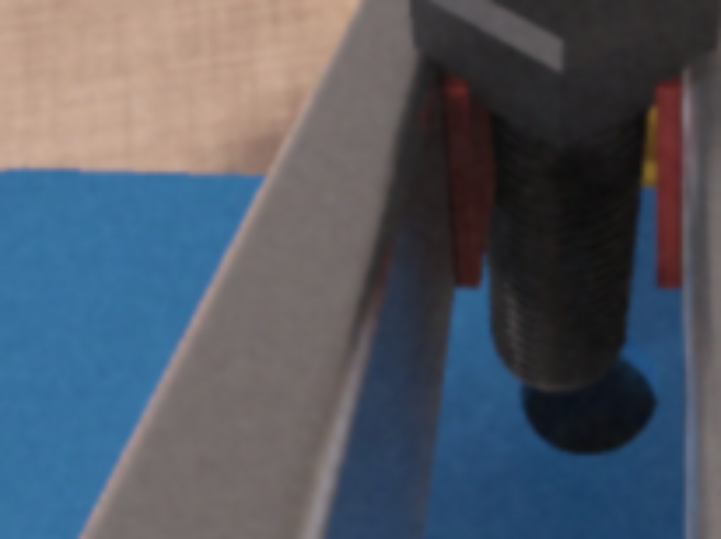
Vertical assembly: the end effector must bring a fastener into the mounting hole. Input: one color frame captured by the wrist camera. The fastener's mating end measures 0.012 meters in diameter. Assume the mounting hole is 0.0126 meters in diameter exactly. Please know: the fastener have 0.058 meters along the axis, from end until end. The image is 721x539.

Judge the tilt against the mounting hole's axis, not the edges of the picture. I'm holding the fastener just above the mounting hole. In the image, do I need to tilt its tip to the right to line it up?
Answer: Yes
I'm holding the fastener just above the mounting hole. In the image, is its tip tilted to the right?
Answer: No
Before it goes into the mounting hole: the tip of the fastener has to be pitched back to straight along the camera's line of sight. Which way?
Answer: Toward the lens
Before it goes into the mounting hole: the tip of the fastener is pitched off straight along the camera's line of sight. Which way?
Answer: Away from the lens
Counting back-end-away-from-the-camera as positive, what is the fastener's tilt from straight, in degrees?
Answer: -1.9 degrees
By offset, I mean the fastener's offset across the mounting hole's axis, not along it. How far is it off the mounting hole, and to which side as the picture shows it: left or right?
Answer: 2 mm to the left
